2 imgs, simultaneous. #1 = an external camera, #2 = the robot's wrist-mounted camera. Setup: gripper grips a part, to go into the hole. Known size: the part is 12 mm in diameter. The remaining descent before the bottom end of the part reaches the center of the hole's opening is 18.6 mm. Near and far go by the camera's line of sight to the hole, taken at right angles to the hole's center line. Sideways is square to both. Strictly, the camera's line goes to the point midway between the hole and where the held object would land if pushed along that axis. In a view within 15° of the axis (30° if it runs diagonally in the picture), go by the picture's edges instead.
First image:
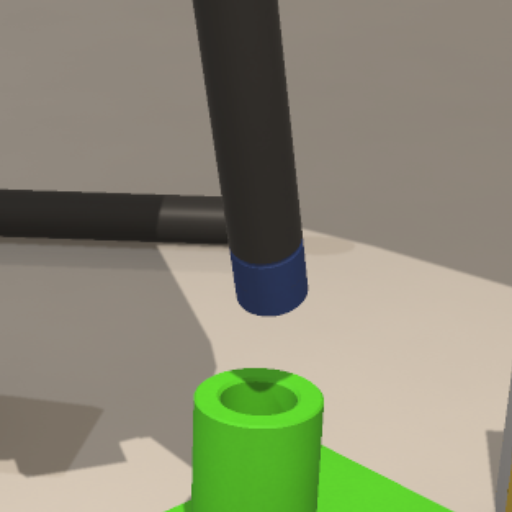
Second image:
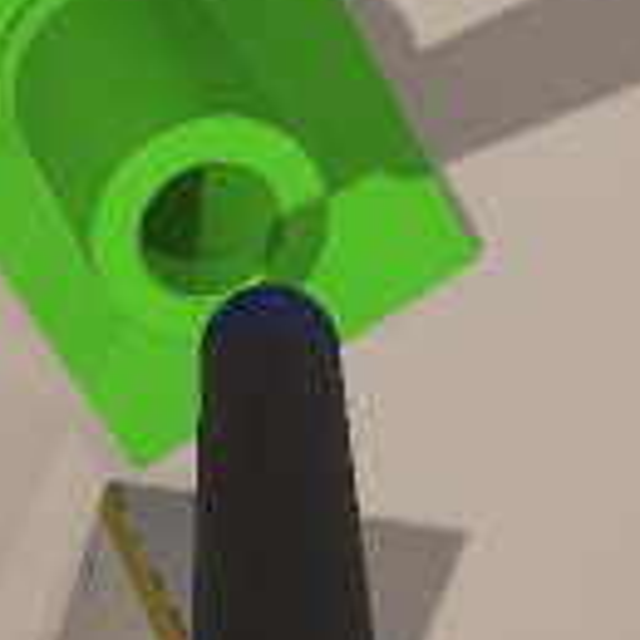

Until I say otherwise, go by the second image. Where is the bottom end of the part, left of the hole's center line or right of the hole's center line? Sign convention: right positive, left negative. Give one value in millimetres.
-0.9
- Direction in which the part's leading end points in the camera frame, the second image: [-0.01, -0.44, 0.90]
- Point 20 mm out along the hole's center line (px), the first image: (263, 288)

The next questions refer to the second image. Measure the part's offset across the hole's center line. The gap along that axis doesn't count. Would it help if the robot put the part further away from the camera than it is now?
No

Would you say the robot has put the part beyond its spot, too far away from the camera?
Yes
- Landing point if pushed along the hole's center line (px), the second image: (211, 249)
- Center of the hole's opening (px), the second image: (212, 233)
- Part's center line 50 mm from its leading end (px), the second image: (278, 559)
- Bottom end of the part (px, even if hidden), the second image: (269, 348)
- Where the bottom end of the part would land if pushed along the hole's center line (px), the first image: (267, 395)

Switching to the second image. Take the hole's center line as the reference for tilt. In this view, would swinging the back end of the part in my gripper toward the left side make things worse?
Yes

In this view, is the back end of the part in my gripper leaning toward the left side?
Yes

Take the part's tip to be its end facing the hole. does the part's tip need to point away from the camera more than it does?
no

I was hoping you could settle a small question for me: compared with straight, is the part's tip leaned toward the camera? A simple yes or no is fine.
No
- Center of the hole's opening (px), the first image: (258, 395)
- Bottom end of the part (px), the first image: (272, 295)
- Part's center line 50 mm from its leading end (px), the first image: (240, 41)
